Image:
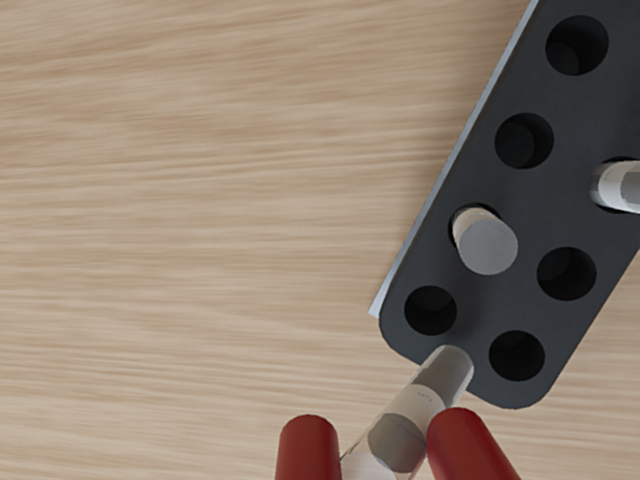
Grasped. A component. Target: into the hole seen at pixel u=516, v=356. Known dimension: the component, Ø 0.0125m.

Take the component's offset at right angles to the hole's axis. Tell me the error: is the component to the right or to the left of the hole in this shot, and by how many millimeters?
To the left, 18 millimeters
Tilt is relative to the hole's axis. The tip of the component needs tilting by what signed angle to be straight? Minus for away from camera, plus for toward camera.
+5°
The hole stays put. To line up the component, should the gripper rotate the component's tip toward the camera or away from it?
Rotate the tip 5° toward the camera.
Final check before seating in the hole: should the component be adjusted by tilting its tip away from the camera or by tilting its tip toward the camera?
It should be adjusted by tilting its tip 5° toward the camera.
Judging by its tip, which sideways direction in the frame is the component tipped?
Right
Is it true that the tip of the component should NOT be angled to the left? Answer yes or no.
no
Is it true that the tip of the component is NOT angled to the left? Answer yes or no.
yes
